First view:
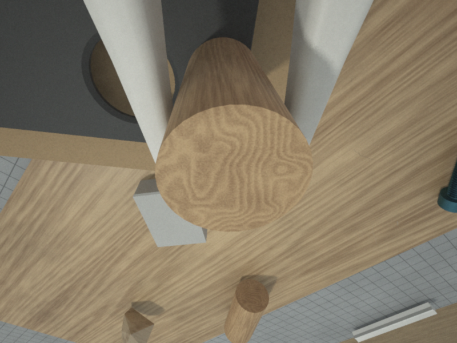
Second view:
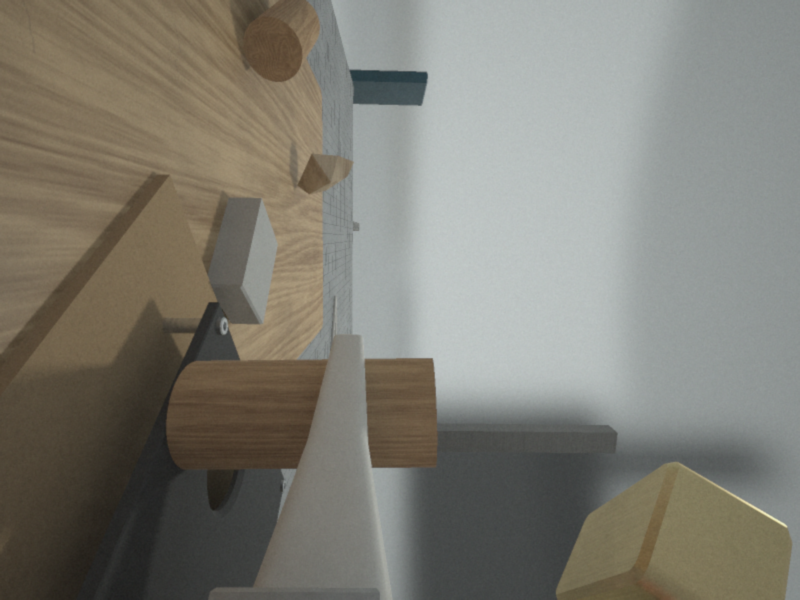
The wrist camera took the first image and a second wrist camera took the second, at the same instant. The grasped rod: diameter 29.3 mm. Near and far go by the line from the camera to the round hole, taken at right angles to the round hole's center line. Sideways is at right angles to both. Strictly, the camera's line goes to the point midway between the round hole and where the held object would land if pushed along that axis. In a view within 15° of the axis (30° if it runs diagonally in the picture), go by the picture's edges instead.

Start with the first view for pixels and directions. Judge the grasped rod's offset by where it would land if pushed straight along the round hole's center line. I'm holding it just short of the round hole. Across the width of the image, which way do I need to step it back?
To the left.
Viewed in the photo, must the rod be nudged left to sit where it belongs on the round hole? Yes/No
Yes
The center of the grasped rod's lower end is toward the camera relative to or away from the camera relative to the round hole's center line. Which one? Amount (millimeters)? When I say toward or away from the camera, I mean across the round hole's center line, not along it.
22.8 mm toward
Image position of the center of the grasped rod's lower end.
(223, 78)
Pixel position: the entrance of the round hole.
(131, 80)
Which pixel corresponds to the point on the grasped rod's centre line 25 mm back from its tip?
(225, 100)
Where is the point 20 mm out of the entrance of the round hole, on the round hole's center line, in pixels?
(113, 97)
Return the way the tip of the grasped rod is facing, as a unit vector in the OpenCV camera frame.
[-0.05, -0.59, 0.81]
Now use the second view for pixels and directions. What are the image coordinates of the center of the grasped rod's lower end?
(195, 413)
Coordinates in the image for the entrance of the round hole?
(230, 456)
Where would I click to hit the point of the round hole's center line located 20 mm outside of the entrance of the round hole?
(287, 456)
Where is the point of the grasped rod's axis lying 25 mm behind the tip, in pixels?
(284, 412)
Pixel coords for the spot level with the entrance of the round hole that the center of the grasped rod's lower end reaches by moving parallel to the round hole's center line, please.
(192, 413)
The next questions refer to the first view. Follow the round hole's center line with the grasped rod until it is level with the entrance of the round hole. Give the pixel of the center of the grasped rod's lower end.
(223, 77)
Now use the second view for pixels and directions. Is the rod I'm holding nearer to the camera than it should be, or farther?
It's nearer than it should be.
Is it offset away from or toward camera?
Toward
